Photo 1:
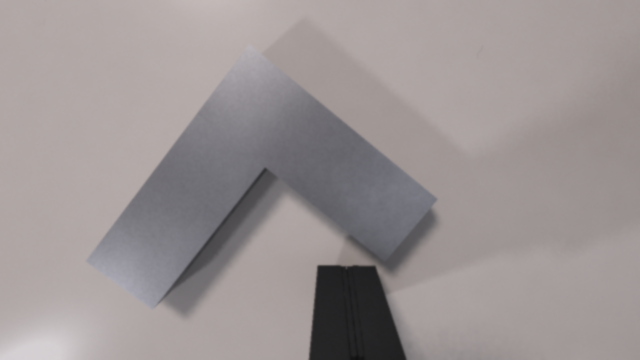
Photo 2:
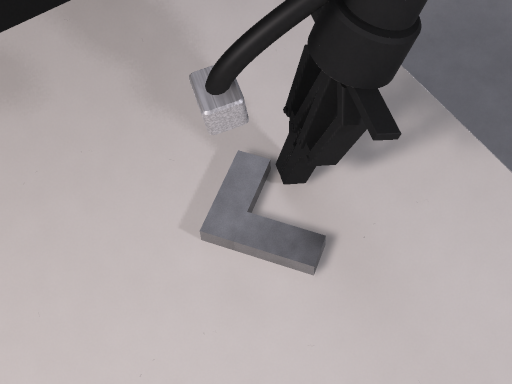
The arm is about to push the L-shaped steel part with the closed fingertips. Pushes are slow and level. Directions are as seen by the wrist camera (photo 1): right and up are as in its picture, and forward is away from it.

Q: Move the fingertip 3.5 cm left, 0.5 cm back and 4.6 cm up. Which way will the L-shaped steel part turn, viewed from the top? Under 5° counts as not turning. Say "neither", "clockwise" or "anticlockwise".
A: neither

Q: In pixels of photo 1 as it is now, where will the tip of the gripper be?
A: [234, 147]

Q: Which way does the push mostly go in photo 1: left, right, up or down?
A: up

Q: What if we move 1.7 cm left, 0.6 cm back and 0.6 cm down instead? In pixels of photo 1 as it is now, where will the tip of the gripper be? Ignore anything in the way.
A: [293, 312]

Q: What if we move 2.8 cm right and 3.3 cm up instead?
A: [430, 187]

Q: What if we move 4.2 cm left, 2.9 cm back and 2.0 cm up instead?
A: [176, 242]
